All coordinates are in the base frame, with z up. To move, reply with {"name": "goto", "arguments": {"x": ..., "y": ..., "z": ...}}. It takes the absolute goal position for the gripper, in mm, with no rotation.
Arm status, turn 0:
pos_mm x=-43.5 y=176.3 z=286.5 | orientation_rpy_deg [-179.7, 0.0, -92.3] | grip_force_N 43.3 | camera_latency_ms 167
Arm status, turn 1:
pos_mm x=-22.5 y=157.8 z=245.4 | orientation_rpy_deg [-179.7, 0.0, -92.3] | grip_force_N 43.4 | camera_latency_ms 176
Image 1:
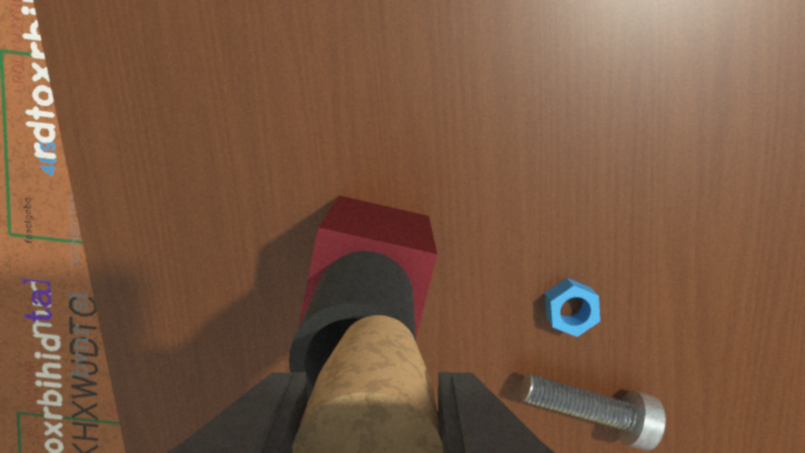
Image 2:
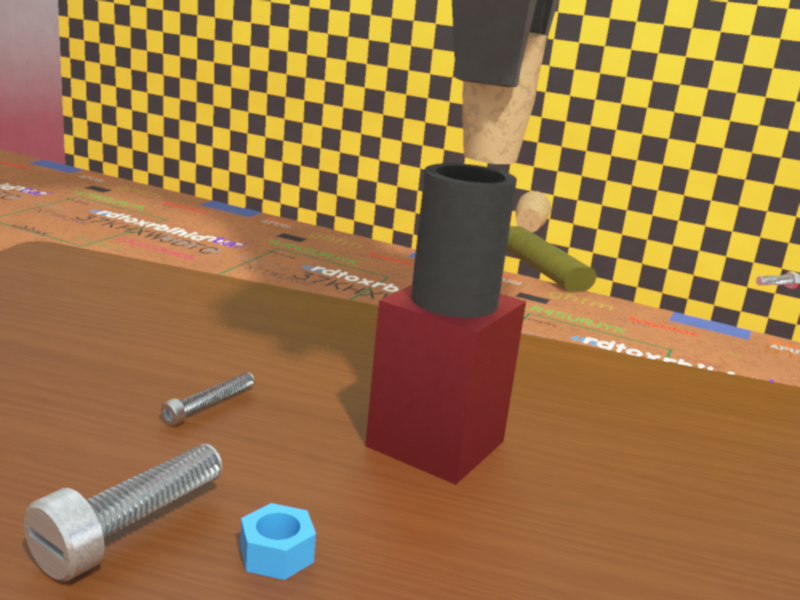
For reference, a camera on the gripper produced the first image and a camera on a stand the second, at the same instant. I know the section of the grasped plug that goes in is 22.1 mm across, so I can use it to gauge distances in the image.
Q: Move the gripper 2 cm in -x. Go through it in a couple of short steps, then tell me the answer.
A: Now at x=-22.5 y=157.8 z=245.4
Move by x=-20.0 y=0.0 z=0.0
x: -22.5 - 20.0 = -42.5
y: 157.8 + 0.0 = 157.8
z: 245.4 + 0.0 = 245.4
Answer: {"name": "goto", "arguments": {"x": -42.5, "y": 157.8, "z": 245.4}}
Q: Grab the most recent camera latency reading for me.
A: 176 ms
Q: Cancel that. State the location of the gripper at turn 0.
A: x=-43.5 y=176.3 z=286.5
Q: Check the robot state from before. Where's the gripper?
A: x=-22.5 y=157.8 z=245.4
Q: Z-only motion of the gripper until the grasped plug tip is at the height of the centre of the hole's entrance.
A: {"name": "goto", "arguments": {"x": -22.5, "y": 157.8, "z": 237.9}}
